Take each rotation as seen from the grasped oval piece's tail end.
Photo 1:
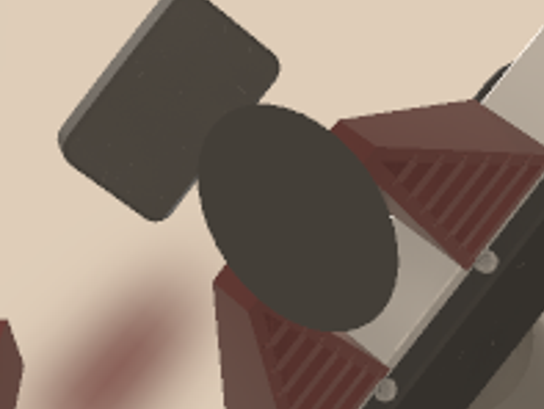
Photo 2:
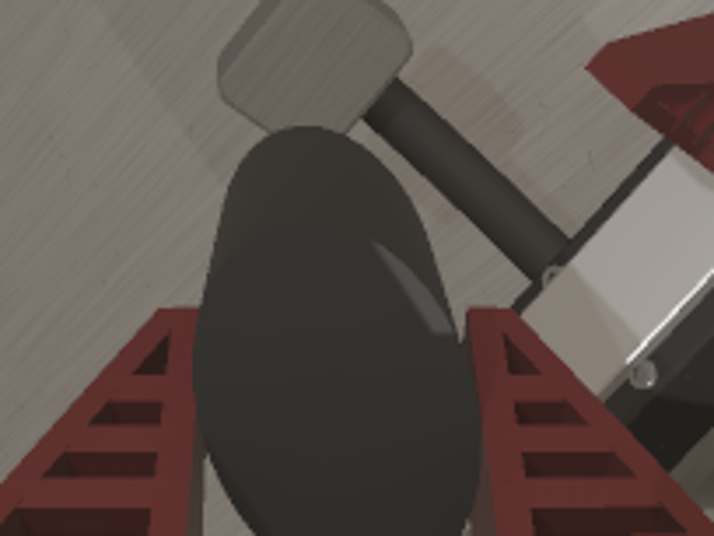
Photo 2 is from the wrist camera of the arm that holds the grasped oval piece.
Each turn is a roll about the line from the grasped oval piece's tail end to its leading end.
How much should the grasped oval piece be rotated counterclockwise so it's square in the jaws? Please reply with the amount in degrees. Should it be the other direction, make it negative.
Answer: -16.7

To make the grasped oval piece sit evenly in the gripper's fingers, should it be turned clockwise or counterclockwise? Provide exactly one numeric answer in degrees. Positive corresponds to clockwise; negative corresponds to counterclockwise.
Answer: 16.7
